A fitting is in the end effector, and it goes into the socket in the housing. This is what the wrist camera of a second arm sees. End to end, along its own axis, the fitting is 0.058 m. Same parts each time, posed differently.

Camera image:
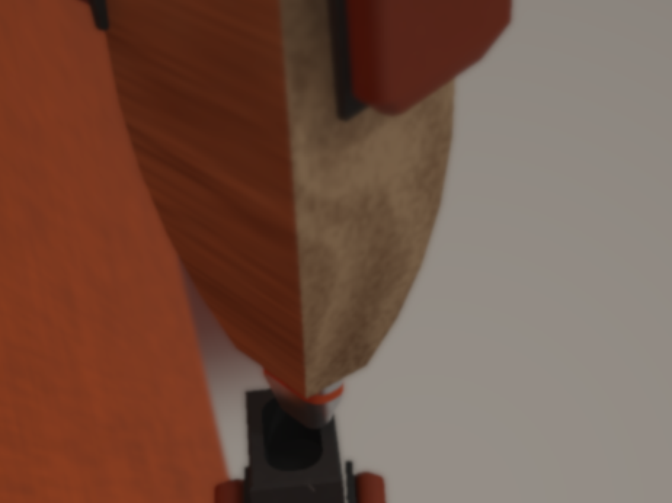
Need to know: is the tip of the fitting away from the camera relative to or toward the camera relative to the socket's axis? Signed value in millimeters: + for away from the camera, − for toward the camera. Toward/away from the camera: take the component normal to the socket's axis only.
+2
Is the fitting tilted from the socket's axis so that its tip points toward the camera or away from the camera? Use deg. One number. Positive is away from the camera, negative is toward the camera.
-5.6
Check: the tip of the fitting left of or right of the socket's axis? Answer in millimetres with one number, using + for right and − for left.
+2
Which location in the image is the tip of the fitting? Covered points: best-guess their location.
(305, 412)
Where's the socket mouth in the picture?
(291, 431)

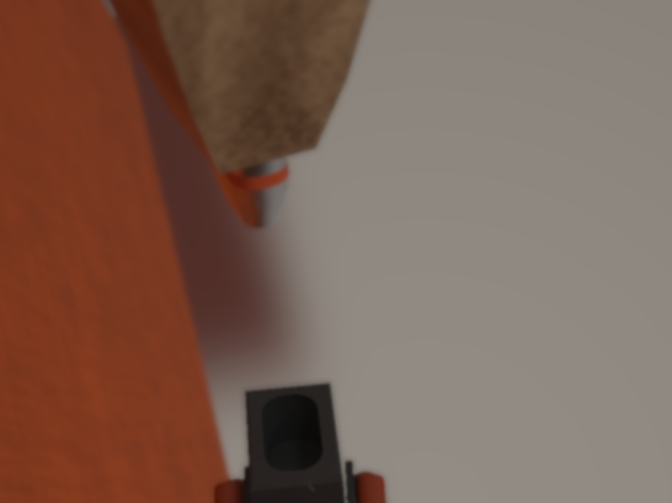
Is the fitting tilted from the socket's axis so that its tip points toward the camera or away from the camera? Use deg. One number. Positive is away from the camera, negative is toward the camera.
0.0
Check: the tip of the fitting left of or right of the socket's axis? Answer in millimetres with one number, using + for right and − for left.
-1
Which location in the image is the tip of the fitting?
(252, 208)
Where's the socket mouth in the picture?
(291, 431)

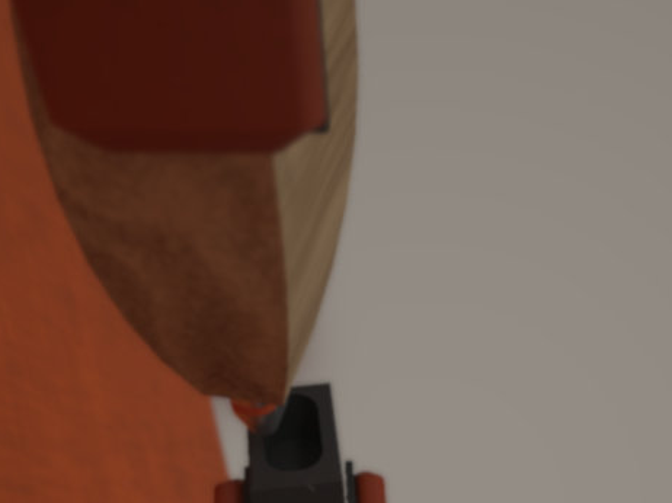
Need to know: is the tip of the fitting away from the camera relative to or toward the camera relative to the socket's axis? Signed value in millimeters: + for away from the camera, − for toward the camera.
0
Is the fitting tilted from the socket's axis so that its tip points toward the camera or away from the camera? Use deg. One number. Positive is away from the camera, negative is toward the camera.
0.0
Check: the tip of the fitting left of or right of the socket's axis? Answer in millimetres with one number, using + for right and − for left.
-2
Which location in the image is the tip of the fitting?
(268, 413)
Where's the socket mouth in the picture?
(291, 431)

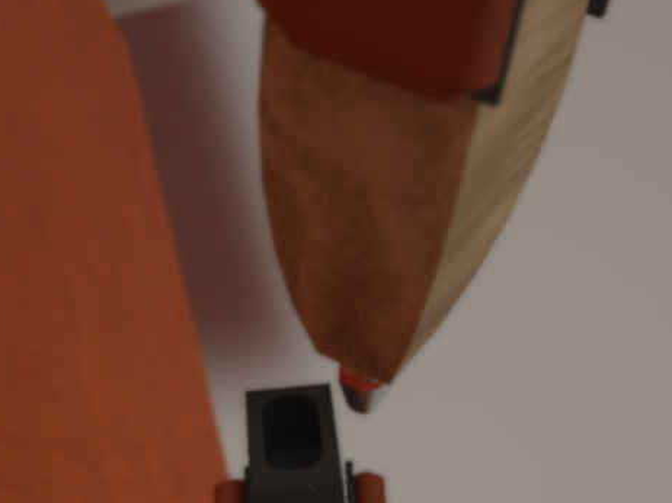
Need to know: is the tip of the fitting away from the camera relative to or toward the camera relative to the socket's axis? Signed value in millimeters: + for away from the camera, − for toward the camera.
0
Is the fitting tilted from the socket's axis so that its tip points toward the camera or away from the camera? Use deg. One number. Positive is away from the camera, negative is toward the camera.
-2.9
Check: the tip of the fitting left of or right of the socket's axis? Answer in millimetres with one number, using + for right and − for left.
+8
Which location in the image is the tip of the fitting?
(368, 396)
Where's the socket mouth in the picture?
(291, 431)
